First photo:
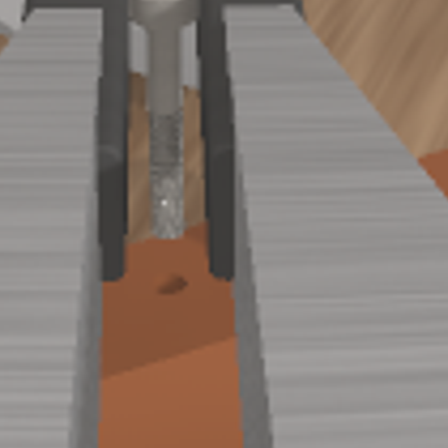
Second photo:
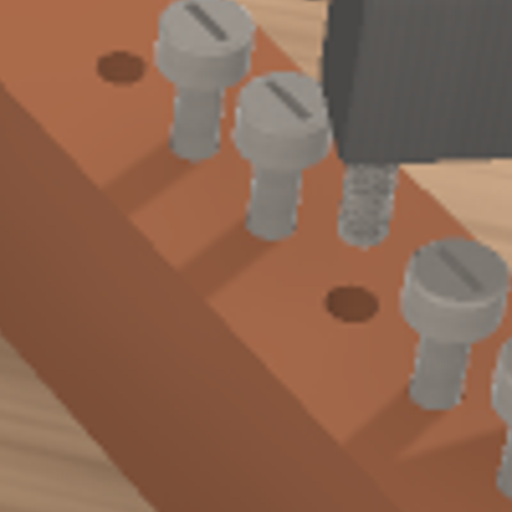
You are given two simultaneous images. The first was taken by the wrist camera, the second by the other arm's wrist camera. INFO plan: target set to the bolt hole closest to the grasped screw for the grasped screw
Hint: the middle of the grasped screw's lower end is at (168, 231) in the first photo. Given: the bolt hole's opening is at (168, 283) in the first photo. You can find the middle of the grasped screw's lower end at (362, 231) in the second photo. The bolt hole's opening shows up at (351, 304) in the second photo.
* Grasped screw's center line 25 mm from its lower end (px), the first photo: (164, 41)
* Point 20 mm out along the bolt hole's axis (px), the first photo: (165, 140)
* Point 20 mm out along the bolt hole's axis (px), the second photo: (384, 104)
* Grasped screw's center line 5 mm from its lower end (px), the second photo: (370, 181)
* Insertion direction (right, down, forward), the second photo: [0.02, 0.61, 0.79]
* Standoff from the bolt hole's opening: 7.6 mm
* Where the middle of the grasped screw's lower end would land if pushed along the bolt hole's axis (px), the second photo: (351, 303)
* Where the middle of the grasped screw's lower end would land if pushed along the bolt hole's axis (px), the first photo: (169, 283)
